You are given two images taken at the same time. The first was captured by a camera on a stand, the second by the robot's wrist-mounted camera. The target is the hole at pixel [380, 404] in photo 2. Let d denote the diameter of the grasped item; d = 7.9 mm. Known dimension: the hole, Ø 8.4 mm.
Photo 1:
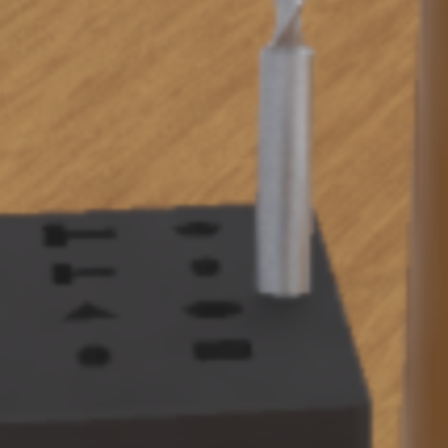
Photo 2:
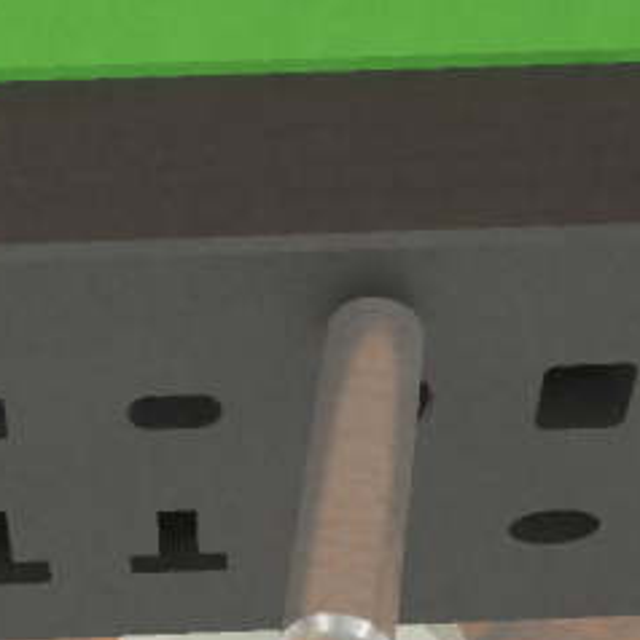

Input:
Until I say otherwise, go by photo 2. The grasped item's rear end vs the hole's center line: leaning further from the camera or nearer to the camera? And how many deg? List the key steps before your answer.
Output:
If it were straight, the grasped item would be seen about 45° from end-on
It's seen about 40° from end-on
Its rear end leans 45 - 40 = 5° nearer to the camera, so its leading end points further from the camera
Final answer: 5 degrees nearer
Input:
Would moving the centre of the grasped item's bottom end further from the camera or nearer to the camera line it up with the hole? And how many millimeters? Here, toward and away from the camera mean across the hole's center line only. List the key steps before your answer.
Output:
Photo 2: leading end at (376, 329), hole at (380, 404)
Photo 1: leading end at (281, 296), hole at (213, 307)
Let g be the gap along the axis, d the offset away from photo 2's camera, and s the offset to the right in photo 2
s ≈ 0.5 mm
In photo 2 it looks -6.1 mm out along the axis: 0.73 g + 0.68 d = -6.1
In photo 1 it looks 9.7 mm across the axis (right is positive): -0.97 d + 0.23 s = 9.7
Solving: g = 0.8 mm, d = -9.9 mm
Final answer: 9.9 mm further
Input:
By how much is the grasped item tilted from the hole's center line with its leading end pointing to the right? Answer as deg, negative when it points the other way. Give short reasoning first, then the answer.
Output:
Leading end at (376, 329)
30 mm back along its center line: (342, 603)
If it were straight, that would be at (419, 624)
The difference has a component of 72.7 px to the left
At about 14.12 px/mm, that's 72.7 / 14.12 = 5.1 mm
Its rear end leans asin(5.1 / 30) = 10° that way, so its leading end points to the right
Final answer: 10
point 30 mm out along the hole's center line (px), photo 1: (206, 101)
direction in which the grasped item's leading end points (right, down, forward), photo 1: [-0.03, 1.00, -0.07]
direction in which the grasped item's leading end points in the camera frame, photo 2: [0.14, -0.76, 0.64]
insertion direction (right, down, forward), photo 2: [-0.05, -0.81, 0.59]
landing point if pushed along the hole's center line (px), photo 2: (375, 322)
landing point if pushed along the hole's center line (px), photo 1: (281, 301)
